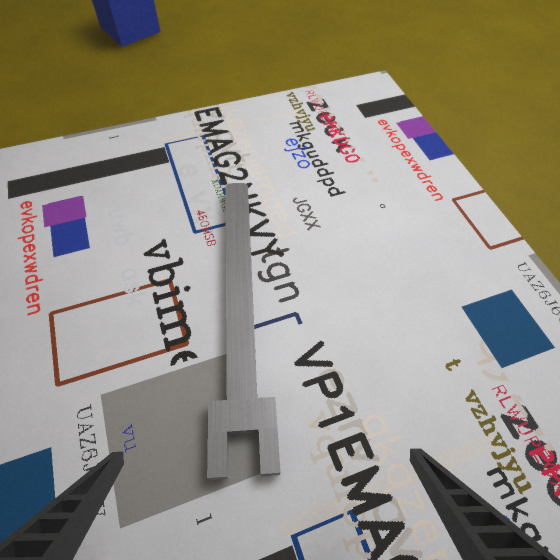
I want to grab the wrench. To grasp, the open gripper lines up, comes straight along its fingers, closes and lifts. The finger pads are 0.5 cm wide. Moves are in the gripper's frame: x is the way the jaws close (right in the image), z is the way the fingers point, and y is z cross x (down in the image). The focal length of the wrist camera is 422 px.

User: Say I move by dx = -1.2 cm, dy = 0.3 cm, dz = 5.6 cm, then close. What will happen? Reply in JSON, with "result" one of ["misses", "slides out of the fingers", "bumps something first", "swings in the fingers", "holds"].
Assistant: {"result": "holds"}

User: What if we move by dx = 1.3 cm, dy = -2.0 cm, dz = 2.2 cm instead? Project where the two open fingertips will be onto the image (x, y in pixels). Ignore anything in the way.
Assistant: (174, 376) and (425, 374)

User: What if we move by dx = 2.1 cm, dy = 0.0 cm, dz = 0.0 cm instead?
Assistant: (186, 457) and (470, 453)

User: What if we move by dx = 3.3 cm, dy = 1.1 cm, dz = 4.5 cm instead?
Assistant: (233, 423) and (448, 421)
